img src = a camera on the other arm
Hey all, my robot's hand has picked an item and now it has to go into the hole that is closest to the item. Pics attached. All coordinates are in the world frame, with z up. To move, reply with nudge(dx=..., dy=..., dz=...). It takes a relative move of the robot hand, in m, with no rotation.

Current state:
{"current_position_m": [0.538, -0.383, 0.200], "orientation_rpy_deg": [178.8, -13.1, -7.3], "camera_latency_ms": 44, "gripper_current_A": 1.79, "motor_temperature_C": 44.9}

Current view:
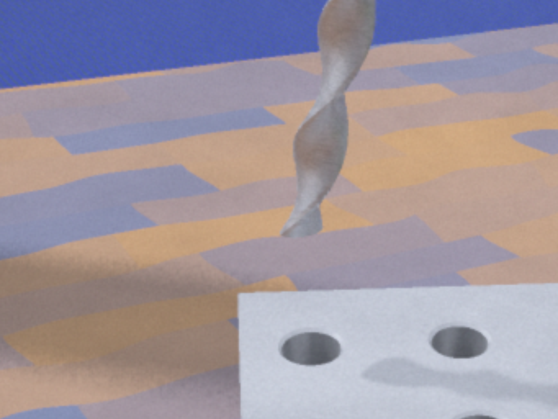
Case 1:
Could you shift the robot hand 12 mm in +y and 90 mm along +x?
nudge(dx=0.090, dy=0.012, dz=0.000)
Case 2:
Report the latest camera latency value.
44 ms
